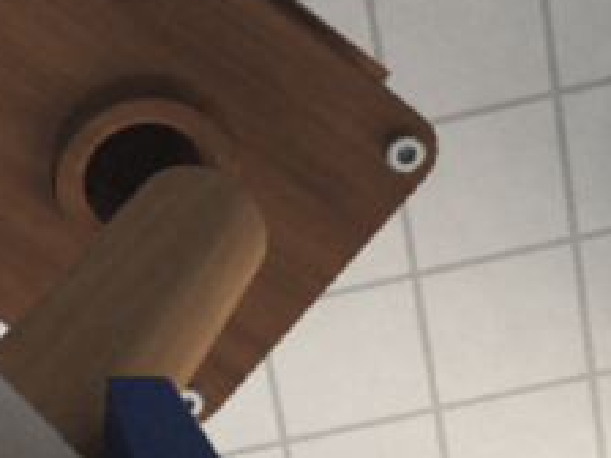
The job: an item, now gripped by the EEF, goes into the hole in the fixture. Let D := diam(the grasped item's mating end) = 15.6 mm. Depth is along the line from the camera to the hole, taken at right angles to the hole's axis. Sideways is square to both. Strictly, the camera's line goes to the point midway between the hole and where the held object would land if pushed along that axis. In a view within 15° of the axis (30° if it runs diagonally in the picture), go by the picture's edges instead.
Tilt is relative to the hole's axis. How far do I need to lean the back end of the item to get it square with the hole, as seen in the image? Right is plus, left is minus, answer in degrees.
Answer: 26.1°
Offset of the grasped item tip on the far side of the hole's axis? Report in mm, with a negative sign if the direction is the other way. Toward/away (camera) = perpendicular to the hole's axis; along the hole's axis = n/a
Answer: -5
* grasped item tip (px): (197, 229)
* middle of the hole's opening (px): (147, 183)
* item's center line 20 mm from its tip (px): (140, 303)
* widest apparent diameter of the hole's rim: 125 px
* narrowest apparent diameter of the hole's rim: 113 px
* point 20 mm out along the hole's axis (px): (182, 250)
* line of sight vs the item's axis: 28.4°
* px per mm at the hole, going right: 7.4
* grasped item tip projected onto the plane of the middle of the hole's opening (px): (148, 146)
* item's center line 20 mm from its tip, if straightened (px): (248, 317)
